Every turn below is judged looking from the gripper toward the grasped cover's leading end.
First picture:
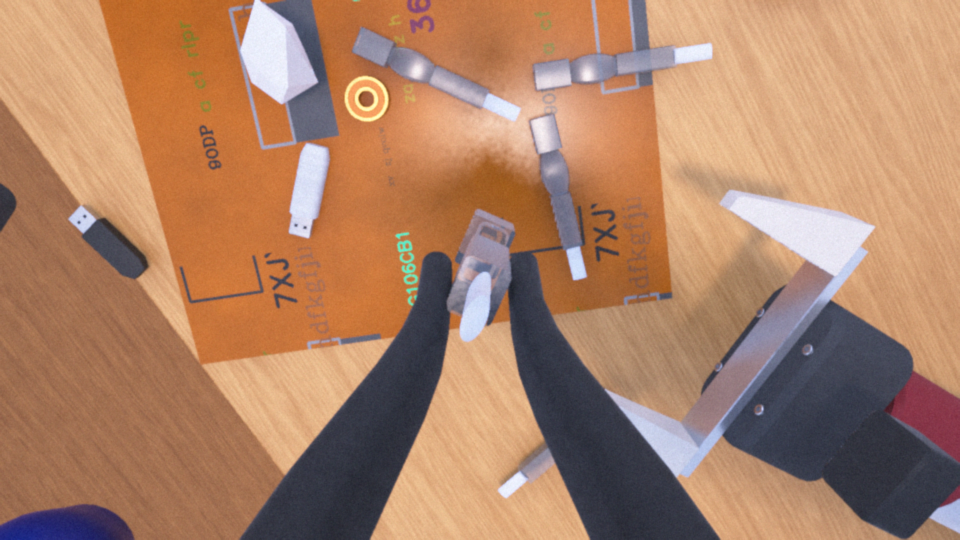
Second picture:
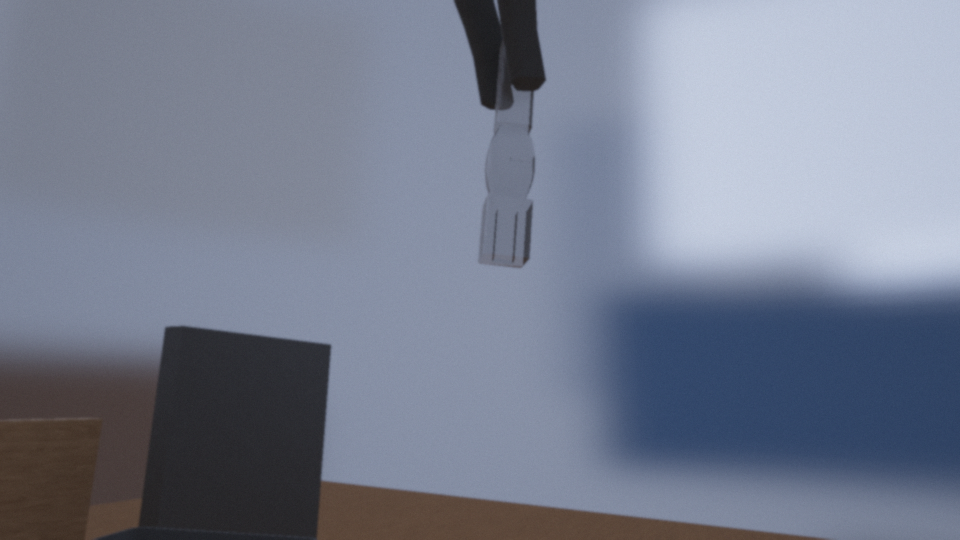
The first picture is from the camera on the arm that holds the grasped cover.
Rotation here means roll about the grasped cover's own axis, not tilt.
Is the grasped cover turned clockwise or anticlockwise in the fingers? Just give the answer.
Clockwise
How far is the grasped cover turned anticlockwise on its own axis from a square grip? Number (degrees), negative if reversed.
-24
